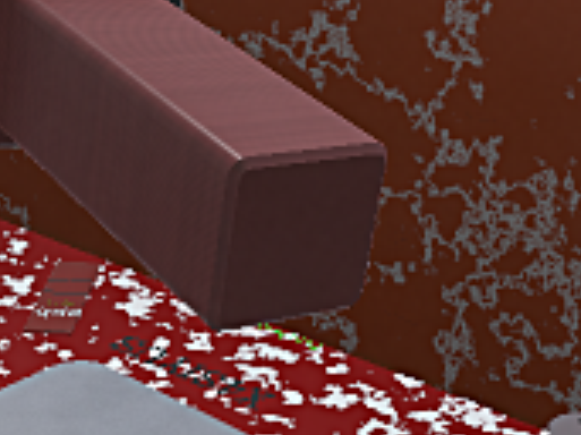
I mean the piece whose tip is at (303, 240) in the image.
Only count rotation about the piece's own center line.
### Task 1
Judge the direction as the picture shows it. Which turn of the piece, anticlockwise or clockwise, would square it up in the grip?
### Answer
anticlockwise
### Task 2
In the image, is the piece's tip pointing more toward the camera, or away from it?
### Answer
toward
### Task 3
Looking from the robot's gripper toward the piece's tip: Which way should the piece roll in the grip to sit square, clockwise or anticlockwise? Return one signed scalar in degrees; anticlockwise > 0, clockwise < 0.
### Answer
-6
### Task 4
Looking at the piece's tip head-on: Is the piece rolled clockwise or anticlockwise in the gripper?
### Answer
clockwise
